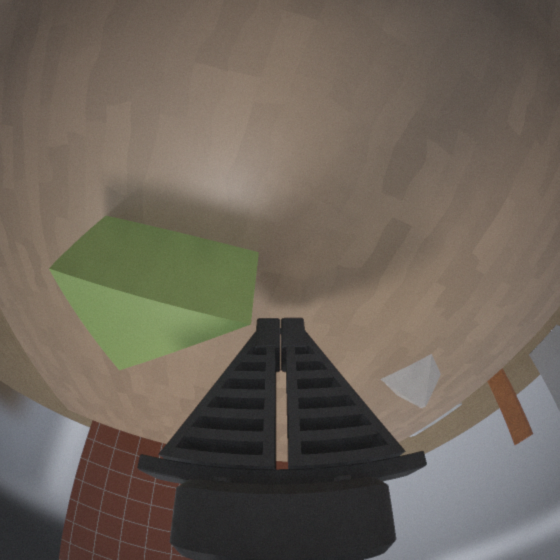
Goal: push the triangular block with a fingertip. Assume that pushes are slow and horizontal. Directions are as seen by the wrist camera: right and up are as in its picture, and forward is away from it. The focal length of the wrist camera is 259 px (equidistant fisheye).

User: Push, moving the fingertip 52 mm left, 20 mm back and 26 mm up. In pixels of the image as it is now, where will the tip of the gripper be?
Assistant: [157, 277]

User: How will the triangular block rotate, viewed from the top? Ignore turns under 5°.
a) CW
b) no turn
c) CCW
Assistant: c

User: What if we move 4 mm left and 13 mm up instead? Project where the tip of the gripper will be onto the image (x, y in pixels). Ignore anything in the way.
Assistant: [272, 303]

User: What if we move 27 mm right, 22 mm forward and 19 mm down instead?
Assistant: [326, 355]
